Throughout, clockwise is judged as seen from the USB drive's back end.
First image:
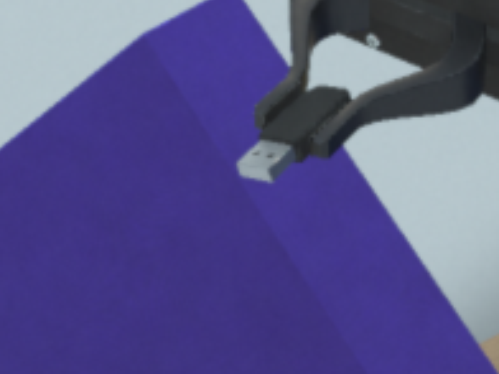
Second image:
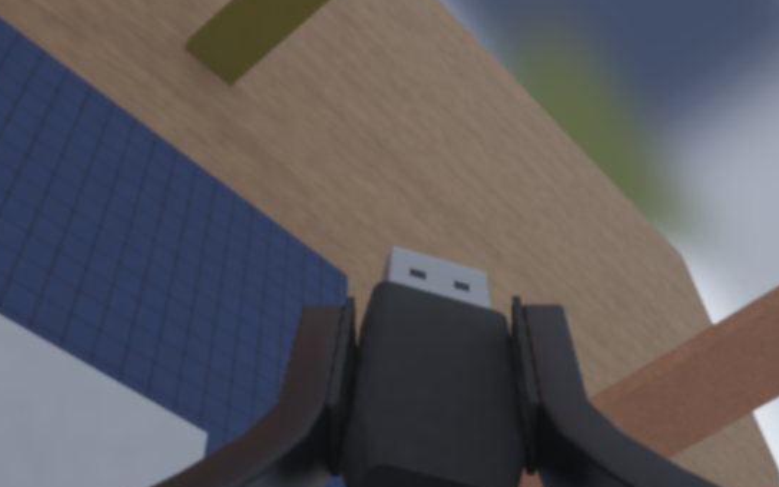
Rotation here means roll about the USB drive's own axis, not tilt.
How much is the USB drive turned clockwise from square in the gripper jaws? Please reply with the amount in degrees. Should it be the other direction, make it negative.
+18
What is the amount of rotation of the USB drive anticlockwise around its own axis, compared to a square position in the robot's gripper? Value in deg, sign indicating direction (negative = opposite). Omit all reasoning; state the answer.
-18
